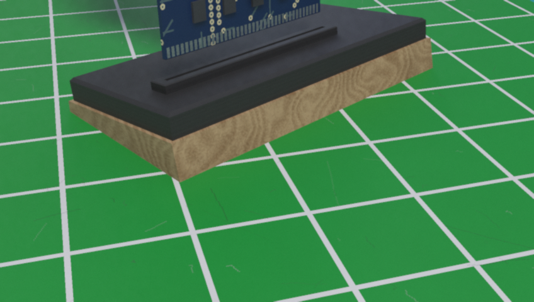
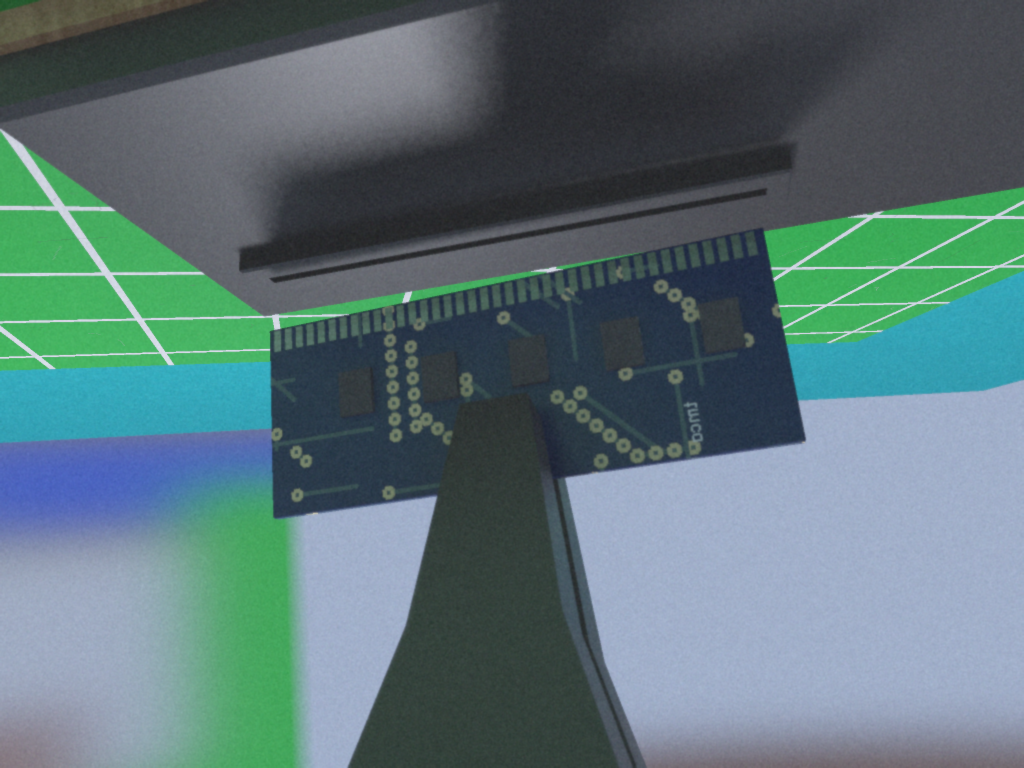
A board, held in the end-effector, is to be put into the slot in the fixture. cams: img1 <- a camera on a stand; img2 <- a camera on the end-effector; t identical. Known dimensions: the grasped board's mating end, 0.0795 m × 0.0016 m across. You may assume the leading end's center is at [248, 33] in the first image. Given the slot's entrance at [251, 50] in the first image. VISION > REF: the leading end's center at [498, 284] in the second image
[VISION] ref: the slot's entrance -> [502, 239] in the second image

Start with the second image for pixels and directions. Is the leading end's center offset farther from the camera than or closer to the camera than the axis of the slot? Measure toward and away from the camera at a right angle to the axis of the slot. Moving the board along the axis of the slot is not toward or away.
Farther
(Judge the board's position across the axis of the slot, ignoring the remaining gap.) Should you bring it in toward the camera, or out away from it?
In toward the camera
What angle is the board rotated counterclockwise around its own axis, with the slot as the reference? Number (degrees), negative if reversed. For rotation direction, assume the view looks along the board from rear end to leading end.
+3
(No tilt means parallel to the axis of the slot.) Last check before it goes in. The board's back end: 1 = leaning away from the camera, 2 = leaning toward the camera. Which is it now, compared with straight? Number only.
1
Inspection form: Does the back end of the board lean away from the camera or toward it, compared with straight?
The back end leans 3° away from the camera.
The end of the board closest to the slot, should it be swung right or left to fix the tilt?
It should be swung right.
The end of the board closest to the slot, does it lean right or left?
It leans left.
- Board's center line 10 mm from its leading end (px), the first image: [247, 6]
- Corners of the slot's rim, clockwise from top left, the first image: [167, 78], [319, 27], [323, 27], [170, 79]
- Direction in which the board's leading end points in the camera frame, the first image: [0.03, 0.90, 0.44]
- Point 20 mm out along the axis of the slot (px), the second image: [510, 358]
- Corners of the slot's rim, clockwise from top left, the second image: [276, 276], [756, 189], [756, 196], [282, 281]
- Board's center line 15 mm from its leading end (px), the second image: [508, 376]
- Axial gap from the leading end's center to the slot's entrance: 0.7 cm
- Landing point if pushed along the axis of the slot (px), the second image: [496, 243]
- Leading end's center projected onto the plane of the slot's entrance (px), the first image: [250, 52]
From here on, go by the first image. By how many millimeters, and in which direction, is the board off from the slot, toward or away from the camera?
2 mm toward the camera
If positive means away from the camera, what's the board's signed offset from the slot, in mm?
-2 mm
